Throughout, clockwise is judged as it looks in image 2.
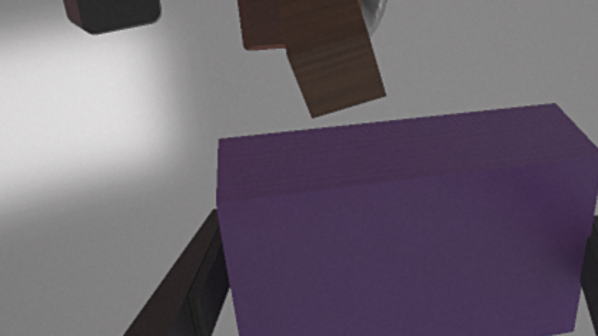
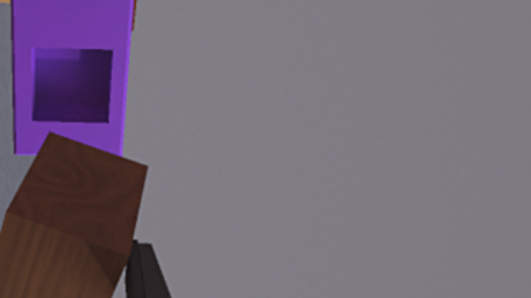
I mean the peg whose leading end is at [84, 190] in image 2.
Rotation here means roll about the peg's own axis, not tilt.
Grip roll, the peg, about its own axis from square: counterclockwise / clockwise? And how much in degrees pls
14° clockwise
